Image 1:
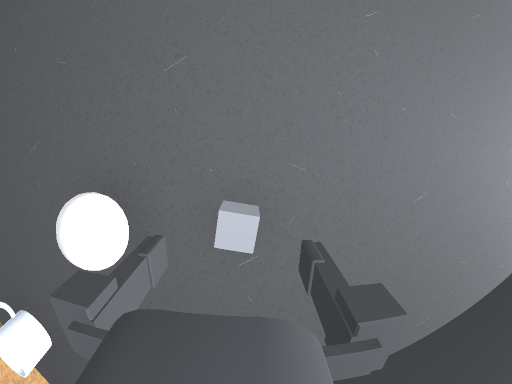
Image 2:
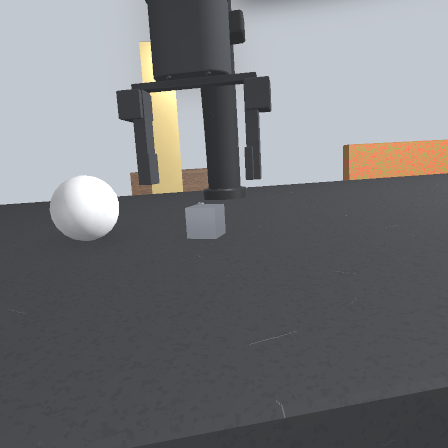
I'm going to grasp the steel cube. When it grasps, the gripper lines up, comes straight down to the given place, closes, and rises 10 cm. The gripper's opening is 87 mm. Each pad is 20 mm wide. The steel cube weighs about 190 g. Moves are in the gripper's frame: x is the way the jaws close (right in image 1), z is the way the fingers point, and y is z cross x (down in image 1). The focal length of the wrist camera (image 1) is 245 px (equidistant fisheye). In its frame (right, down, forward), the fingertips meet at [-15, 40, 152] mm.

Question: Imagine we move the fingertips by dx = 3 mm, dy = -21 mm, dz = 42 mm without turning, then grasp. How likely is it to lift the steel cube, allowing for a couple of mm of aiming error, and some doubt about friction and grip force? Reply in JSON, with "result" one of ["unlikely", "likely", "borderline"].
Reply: {"result": "likely"}
